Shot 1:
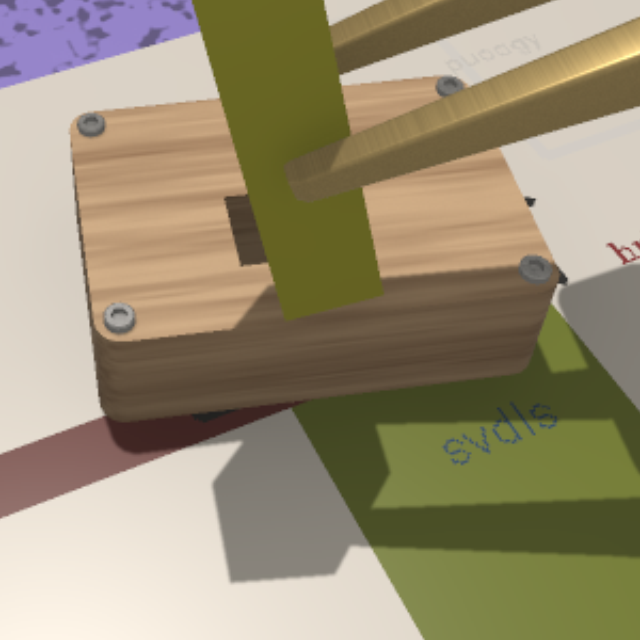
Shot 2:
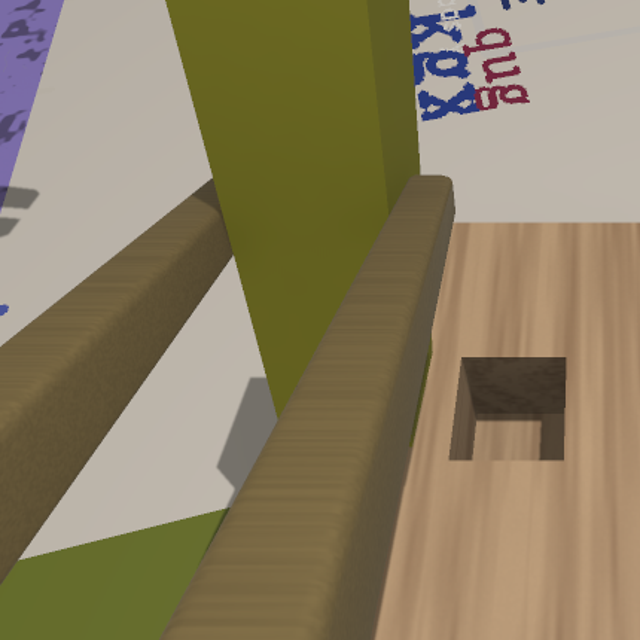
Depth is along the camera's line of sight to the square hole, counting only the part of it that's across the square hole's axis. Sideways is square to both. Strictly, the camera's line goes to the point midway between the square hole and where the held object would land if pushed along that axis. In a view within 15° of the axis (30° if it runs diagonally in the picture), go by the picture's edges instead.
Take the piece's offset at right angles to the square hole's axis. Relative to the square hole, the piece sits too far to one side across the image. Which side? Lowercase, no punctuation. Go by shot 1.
right
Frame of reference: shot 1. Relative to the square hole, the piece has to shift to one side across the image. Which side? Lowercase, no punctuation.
left
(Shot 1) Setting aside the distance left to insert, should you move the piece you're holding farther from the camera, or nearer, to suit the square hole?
Farther
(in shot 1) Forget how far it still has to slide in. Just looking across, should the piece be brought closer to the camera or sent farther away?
farther away
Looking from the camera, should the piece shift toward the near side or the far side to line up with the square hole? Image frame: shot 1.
Far side
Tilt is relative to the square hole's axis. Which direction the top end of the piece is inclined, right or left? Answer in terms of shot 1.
It is inclined to the left.
